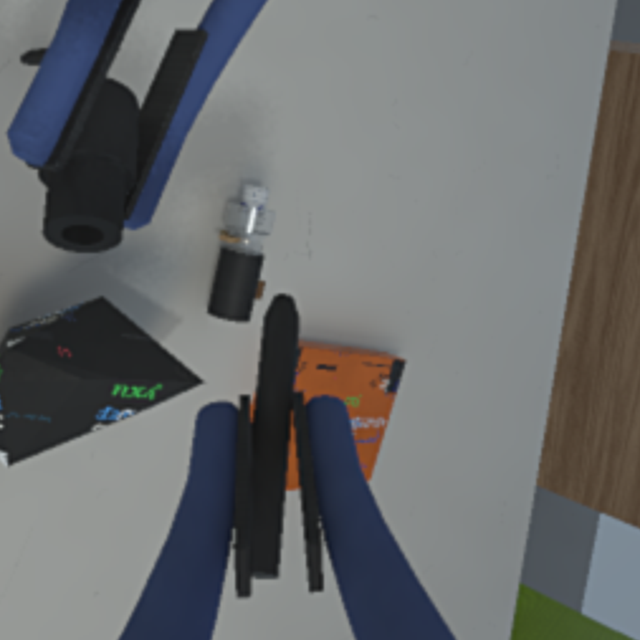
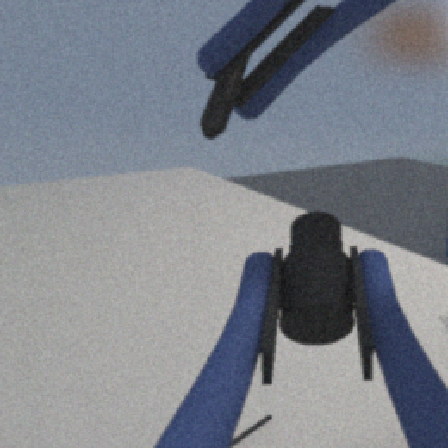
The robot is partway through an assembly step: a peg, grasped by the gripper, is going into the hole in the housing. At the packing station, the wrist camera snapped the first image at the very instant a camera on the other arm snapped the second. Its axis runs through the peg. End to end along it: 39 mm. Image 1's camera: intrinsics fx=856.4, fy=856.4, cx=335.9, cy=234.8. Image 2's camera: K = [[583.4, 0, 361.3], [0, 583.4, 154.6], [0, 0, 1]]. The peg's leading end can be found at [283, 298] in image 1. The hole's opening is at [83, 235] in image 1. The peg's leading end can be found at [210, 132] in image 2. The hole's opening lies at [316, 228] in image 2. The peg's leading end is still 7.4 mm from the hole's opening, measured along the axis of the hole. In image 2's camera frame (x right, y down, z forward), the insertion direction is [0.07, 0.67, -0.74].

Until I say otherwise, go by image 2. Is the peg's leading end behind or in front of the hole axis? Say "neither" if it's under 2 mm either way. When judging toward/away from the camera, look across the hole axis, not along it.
in front
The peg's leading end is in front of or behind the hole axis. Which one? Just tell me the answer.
in front
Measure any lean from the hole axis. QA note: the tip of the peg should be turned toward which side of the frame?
Right
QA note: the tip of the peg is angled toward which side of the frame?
Left
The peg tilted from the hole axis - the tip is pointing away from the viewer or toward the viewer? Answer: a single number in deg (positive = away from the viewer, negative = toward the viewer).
-6
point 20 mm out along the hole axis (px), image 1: [73, 367]
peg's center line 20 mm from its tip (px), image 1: [271, 428]
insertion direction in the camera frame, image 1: [-0.08, -0.87, 0.48]
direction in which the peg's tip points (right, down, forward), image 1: [0.06, -0.87, 0.49]
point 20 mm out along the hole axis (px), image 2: [315, 165]
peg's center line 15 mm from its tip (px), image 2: [223, 95]
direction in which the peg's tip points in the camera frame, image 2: [0.01, 0.58, -0.82]
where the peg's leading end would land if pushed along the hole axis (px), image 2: [205, 157]
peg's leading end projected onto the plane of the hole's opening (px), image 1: [281, 254]
